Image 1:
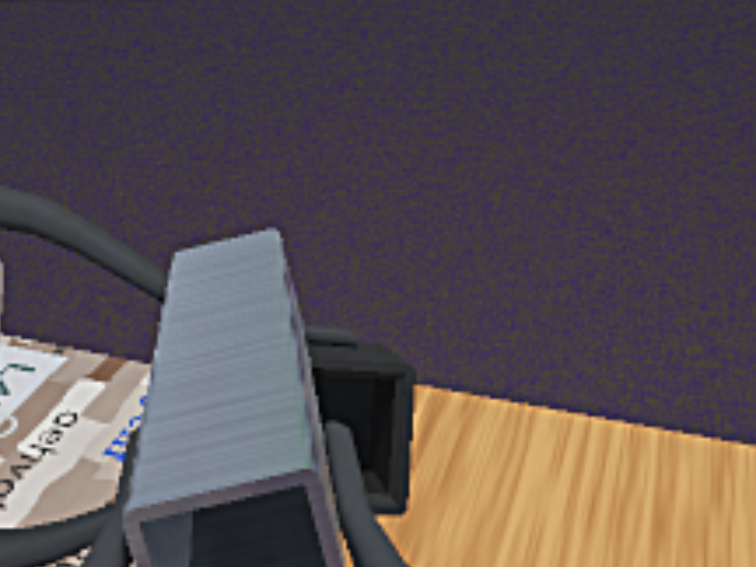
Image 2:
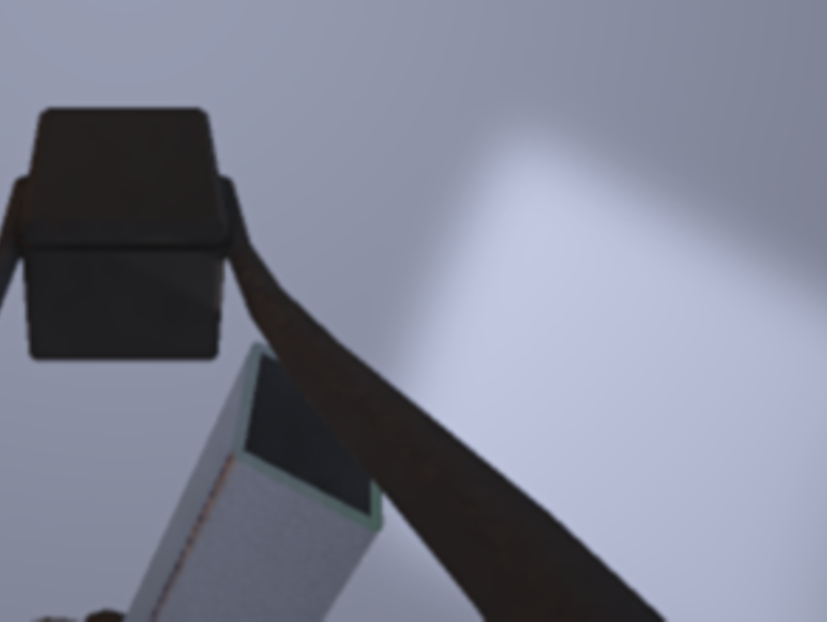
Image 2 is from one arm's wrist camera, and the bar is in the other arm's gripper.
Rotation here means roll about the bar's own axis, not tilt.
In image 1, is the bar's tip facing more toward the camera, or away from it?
away
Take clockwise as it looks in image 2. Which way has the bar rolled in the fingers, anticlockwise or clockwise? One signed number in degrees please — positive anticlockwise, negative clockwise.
-13
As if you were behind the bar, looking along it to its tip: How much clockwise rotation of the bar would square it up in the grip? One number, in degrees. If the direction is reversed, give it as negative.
13
